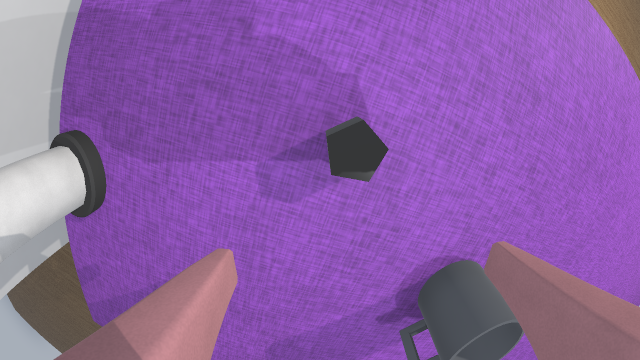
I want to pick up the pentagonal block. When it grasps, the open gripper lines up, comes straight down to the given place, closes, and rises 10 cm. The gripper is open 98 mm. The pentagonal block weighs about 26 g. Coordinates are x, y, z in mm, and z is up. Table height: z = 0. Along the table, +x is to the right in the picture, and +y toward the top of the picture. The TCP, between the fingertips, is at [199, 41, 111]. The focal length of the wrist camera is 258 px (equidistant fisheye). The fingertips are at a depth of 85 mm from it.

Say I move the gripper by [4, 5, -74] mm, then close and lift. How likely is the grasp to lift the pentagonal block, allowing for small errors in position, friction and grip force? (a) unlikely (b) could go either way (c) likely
a

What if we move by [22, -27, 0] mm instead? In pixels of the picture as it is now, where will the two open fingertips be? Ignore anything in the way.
[300, 319] and [504, 296]

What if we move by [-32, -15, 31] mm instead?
[135, 339] and [435, 358]
